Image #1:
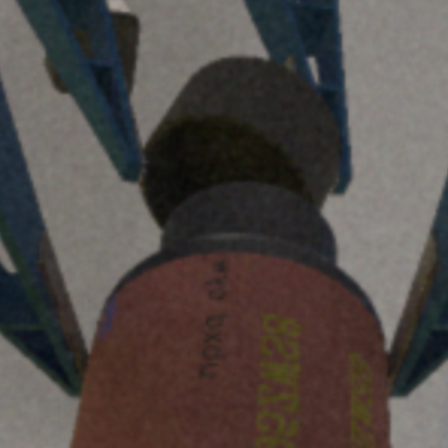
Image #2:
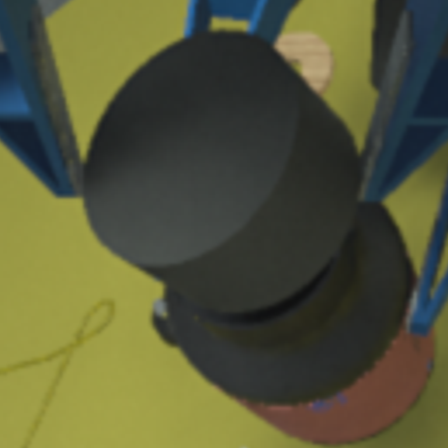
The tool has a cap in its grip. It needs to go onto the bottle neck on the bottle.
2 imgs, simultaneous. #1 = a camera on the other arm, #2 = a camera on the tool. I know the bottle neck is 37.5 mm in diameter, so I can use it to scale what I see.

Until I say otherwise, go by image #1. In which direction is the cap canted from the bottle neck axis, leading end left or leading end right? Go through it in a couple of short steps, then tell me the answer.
Leading end at [223, 200]
20 mm back along its center line: [252, 148]
If it were straight, that would be at [230, 145]
The difference has a component of 23.0 px right
At about 4.29 px/mm, that's 23.0 / 4.29 = 5.4 mm
Its back end leans asin(5.4 / 20) = 16° that way, so its leading end points left
Final answer: Left

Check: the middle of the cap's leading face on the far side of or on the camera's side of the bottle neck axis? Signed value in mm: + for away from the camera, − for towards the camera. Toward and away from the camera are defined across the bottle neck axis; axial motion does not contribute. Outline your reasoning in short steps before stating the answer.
Image #1: leading end at [223, 200], bottle neck at [248, 256]
Image #2: leading end at [254, 202], bottle neck at [246, 235]
Let g be the gap along the axis, d the offset away from image #1's camera, and s the offset to the right in image #1
s ≈ -6.4 mm
In image #1 it looks 11.5 mm out along the axis: 0.65 g - 0.76 d - 0.02 s = 11.5
In image #2 it looks 4.7 mm across the axis (right is positive): -0.72 d - 0.69 s = 4.7
Solving: g = 17.0 mm, d = -0.4 mm
Final answer: -0.4

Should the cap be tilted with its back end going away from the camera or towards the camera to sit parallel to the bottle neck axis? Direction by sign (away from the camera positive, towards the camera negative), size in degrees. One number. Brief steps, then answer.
Leading end at [223, 200]
20 mm back along its center line: [252, 148]
If it were straight, that would be at [230, 145]
The difference has a component of 2.1 px towards the camera
At about 3.84 px/mm, that's 2.1 / 3.84 = 0.5 mm
Its back end leans asin(0.5 / 20) = 1° that way, so its leading end points away from the camera
Final answer: +1

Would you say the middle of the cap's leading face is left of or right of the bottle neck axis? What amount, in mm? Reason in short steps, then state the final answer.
Leading end at [223, 200], bottle neck at [248, 256]
Gap along the axis ≈ 17.1 mm
Pushed straight on, it lands at [218, 251]
Its miss has a component of 30.6 px left
Scale that way ≈ 4.77 px/mm
Offset = 30.6 / 4.77 = 6.4 mm
Final answer: 6.4 mm left
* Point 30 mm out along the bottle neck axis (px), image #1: [255, 168]
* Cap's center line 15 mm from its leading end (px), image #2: [208, 164]
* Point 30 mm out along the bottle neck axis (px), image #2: [196, 171]
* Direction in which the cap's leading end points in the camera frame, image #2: [0.54, 0.32, 0.78]
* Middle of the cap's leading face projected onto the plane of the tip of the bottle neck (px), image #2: [278, 236]
